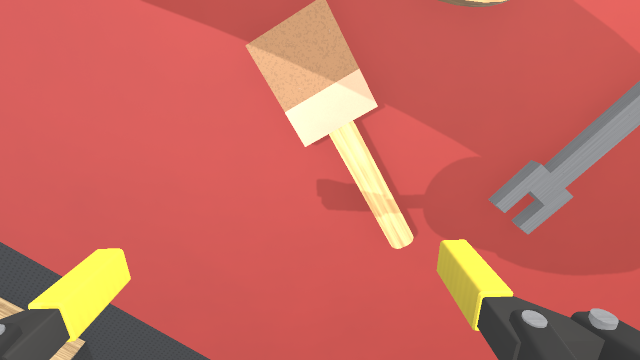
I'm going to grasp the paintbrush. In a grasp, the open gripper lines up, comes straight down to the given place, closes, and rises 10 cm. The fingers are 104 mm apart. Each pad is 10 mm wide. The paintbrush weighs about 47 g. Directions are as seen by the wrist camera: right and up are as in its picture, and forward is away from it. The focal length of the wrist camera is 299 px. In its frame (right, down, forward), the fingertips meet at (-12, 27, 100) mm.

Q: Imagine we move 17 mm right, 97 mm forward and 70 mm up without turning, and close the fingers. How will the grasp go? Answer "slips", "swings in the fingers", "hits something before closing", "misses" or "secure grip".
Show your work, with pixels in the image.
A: Open fingertips: (249, 116) and (406, 112)
Their height above the table: 7 mm
Way in: clear.
The fingers overlap it by 6 mm from their tips.
Width at the pads: 60 mm
Once gripped, the pads press on it about 15° from head-on.
Weight: about 47 g
Center of mass: (337, 121), 7 mm horizontally from the middle of where it's gripped
The pads can hold that.
Answer: secure grip
